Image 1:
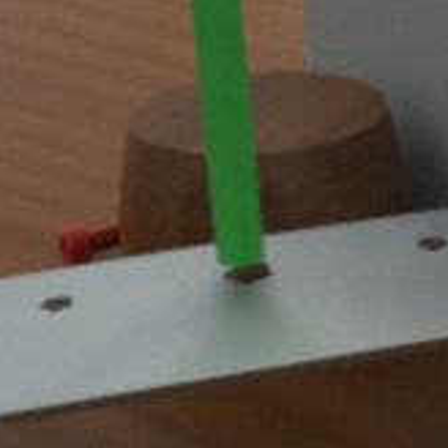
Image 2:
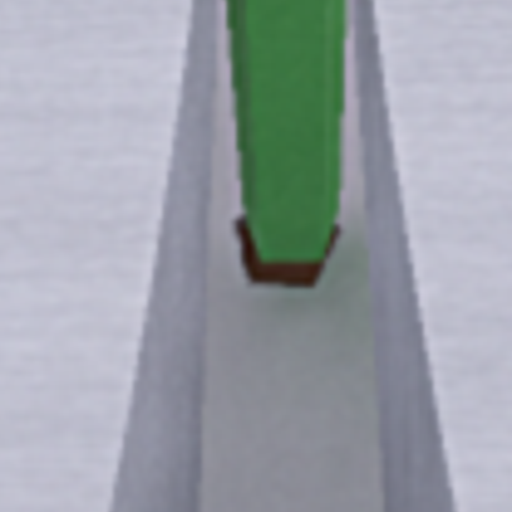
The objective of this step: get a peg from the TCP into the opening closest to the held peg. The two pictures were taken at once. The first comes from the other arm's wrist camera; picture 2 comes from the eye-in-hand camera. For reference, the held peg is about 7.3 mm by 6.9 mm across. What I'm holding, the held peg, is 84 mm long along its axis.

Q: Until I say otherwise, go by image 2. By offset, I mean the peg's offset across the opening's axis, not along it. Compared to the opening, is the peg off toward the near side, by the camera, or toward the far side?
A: Toward the far side, 0.7 mm.
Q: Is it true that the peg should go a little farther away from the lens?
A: No
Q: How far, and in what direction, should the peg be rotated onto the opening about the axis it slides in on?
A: 6 degrees clockwise
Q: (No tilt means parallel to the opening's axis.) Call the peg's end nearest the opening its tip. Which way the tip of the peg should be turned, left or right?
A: It should be turned to the right.
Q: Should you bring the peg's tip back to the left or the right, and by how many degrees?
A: The right, 5°
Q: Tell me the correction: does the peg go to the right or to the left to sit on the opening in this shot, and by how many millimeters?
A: To the left, 0.9 millimeters
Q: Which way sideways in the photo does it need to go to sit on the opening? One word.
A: left
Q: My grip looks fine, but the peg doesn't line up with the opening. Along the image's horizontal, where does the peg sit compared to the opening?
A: To the right of it.
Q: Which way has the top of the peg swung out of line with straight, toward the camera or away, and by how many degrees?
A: Toward the camera, 2°
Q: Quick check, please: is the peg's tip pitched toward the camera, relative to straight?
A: No
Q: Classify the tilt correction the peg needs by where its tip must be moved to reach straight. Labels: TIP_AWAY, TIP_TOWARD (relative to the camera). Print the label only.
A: TIP_TOWARD
